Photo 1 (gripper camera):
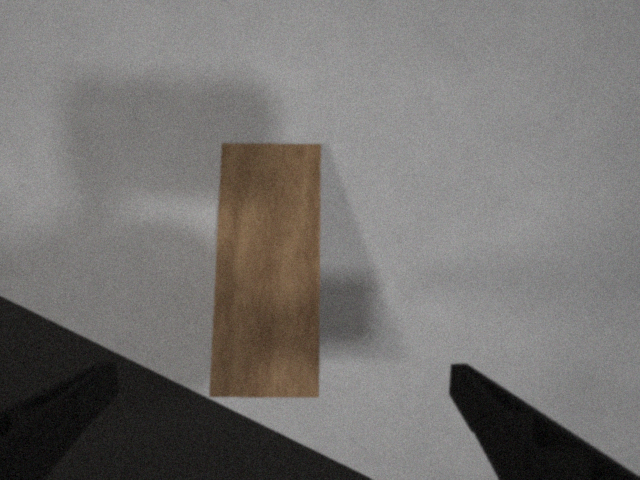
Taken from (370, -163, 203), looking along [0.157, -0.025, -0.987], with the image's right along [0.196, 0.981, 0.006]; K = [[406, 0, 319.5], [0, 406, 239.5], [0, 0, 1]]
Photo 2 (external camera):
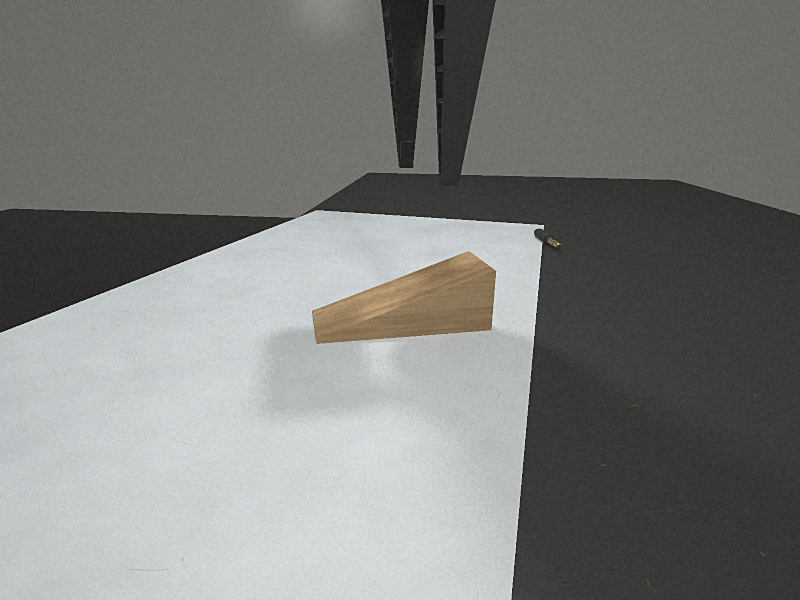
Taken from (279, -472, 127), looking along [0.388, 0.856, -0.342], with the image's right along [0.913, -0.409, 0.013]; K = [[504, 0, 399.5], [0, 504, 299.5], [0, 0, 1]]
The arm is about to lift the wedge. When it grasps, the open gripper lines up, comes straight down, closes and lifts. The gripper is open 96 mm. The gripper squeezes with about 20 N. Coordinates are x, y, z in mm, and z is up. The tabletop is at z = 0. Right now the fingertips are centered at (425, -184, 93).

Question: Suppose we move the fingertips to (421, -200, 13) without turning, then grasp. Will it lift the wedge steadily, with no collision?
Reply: Yes

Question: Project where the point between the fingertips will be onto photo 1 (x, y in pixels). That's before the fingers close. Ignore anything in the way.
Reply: (264, 295)

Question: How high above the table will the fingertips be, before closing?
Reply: 13 mm

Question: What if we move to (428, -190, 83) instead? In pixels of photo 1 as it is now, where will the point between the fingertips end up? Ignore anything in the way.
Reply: (270, 374)

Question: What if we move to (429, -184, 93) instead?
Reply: (287, 390)

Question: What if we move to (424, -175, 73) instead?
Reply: (315, 342)
